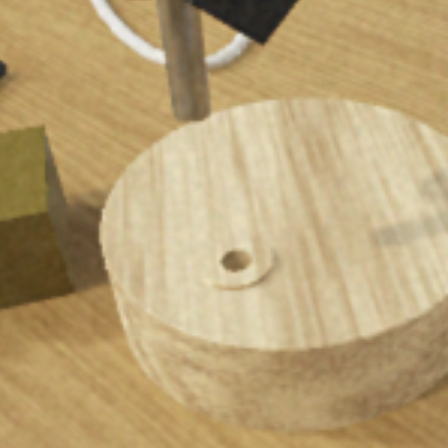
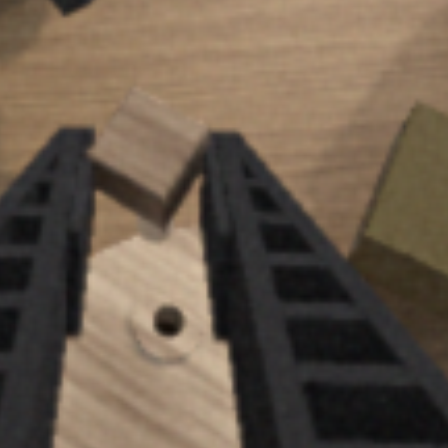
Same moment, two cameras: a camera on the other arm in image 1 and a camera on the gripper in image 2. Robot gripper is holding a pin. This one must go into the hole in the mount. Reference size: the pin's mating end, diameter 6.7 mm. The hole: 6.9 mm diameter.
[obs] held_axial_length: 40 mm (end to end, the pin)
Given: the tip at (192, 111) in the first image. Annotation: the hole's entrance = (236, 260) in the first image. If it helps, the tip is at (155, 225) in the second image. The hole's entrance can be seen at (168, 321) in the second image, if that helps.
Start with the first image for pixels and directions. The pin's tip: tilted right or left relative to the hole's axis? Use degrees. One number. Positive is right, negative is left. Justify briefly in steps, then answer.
Tip at (192, 111)
10 mm back along its center line: (185, 61)
If it were straight, that would be at (184, 60)
The difference has a component of 1.2 px right
At about 6.17 px/mm, that's 1.2 / 6.17 = 0.2 mm
Its top leans asin(0.2 / 10) = 1° that way, so its tip points left
Final answer: -1
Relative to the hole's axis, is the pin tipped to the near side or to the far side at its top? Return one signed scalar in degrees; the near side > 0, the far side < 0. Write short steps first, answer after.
If it were straight, the pin would be seen about 58° from end-on
It's seen about 55° from end-on
Its top leans 58 - 55 = 3° to the near side, so its tip points to the far side
Final answer: 3
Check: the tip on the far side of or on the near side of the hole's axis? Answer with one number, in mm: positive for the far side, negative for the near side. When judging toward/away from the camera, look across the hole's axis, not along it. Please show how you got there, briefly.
The first image: tip at (192, 111), hole at (236, 260)
The second image: tip at (155, 225), hole at (168, 321)
Let g be the gap along the axis, d the offset away from the first image's camera, and s the offset to the right in the first image
s ≈ -4.1 mm
In the first image it looks 26.4 mm out along the axis: 0.74 g + 0.67 d + 0.01 s = 26.4
In the second image it looks -5.2 mm across the axis (right is positive): 0.93 d - 0.37 s = -5.2
Solving: g = 42.3 mm, d = -7.2 mm
Final answer: -7.2
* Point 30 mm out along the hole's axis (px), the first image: (220, 144)
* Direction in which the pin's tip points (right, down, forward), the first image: [-0.03, 0.75, 0.67]
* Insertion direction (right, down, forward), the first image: [0.00, 0.78, 0.63]
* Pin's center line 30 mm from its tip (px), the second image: (149, 164)
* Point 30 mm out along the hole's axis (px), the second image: (174, 284)
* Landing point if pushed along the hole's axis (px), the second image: (150, 286)
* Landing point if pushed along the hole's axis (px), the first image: (220, 287)
